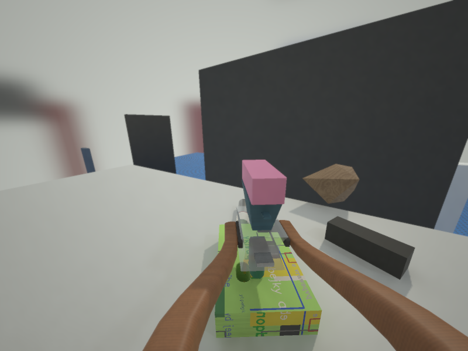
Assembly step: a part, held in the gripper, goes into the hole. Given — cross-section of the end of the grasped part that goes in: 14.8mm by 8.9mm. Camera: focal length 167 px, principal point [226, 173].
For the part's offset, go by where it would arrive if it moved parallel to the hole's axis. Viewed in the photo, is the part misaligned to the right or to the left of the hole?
Right

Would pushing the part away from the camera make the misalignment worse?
Yes

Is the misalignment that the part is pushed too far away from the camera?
Yes
